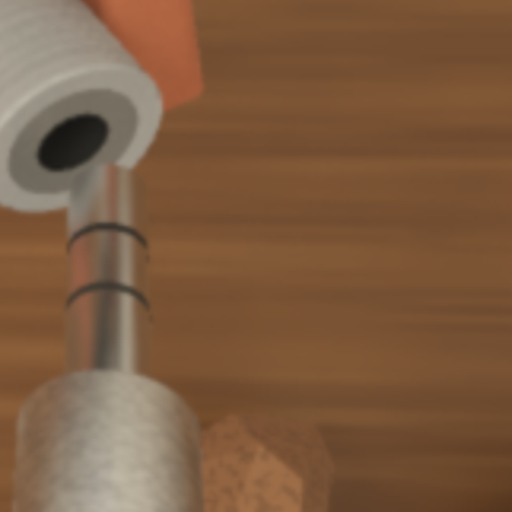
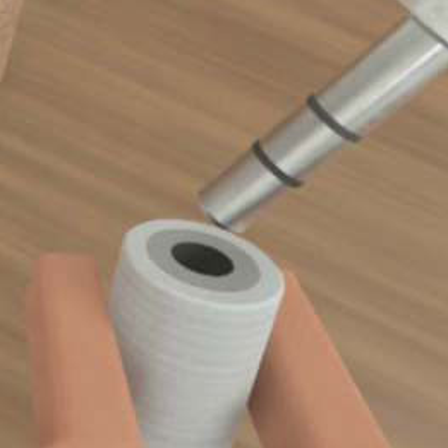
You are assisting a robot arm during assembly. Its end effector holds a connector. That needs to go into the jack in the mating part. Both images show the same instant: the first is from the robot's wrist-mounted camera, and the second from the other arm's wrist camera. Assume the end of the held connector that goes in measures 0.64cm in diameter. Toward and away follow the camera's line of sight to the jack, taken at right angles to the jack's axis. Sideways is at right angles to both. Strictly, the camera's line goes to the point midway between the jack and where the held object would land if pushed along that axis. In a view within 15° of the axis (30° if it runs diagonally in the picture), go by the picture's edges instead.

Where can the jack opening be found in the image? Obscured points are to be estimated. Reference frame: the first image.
[72, 142]

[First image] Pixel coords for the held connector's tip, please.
[107, 185]

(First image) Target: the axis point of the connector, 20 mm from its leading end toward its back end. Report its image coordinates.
[107, 339]

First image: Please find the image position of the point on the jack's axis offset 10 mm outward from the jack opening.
[129, 214]

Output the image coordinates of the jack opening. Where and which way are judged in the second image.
[202, 259]

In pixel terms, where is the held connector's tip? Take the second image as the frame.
[214, 214]

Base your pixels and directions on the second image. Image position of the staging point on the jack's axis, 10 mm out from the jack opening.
[222, 186]

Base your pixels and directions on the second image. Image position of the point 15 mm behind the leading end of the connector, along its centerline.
[319, 129]

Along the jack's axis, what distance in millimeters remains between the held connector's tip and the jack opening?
6 mm

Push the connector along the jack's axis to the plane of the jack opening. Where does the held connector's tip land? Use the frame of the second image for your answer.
[202, 259]

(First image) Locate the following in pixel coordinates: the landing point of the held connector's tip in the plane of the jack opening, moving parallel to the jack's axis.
[72, 141]

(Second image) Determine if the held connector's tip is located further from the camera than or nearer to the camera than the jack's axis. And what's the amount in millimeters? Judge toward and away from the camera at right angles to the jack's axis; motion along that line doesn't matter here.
0 mm

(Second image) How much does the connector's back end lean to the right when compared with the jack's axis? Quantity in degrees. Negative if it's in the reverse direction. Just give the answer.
29

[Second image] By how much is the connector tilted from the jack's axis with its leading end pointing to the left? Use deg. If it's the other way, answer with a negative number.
29

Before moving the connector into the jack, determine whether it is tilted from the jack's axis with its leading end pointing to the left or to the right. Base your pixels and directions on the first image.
right
